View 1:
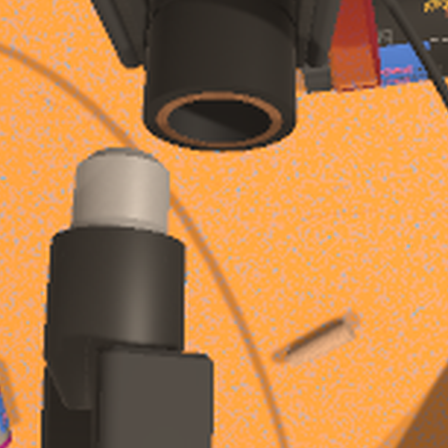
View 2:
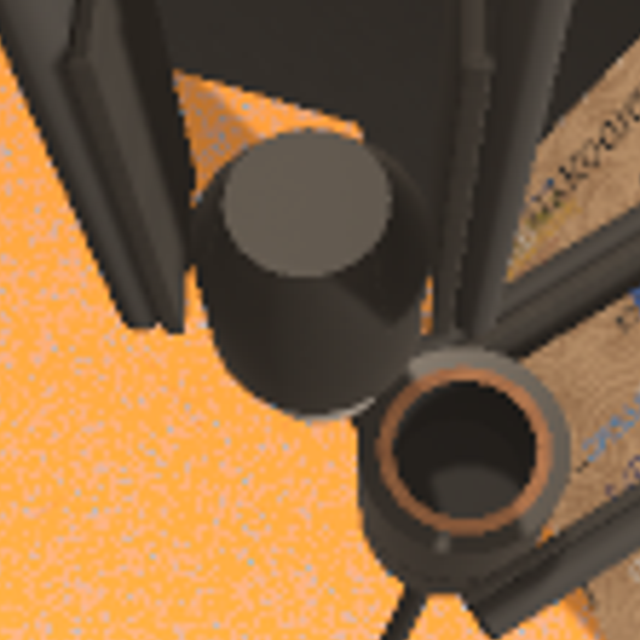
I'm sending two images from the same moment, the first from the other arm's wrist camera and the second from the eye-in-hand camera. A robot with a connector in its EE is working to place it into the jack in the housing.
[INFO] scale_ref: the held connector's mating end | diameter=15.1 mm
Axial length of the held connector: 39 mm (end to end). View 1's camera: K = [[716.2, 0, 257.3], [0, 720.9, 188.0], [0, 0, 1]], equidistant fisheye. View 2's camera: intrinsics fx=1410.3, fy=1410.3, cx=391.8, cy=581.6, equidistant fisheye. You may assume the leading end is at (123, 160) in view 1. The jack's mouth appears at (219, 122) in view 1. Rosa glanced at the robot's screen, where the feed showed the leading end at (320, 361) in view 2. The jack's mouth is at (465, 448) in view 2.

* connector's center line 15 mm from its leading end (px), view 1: (118, 252)
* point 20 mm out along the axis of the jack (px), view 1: (216, 254)
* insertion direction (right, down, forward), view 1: [0.00, -0.94, 0.34]
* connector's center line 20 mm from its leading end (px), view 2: (313, 289)
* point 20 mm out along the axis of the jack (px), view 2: (480, 388)
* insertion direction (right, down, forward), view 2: [-0.02, 0.19, 0.98]
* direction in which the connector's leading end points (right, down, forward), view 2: [-0.02, 0.19, 0.98]
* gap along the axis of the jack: 2 mm
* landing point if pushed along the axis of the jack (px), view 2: (320, 369)
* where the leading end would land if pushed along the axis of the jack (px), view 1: (125, 145)
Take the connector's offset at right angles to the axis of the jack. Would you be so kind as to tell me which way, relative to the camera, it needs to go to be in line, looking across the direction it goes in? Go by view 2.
Toward the camera
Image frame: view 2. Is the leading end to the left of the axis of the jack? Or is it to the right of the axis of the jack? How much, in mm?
16 mm left
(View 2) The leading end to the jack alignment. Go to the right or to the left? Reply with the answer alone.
right
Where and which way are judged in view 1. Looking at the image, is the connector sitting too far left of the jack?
Yes
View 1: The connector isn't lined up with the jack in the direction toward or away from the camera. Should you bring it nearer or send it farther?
Nearer
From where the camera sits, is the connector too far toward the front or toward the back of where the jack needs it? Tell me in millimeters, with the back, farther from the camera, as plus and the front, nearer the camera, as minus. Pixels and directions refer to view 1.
+11 mm
